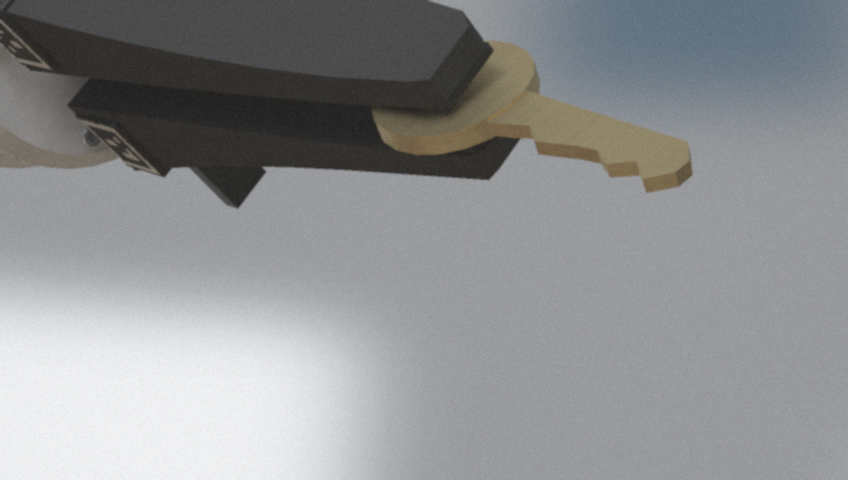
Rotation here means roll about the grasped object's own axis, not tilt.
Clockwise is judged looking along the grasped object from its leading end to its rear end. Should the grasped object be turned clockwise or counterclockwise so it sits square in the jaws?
counterclockwise
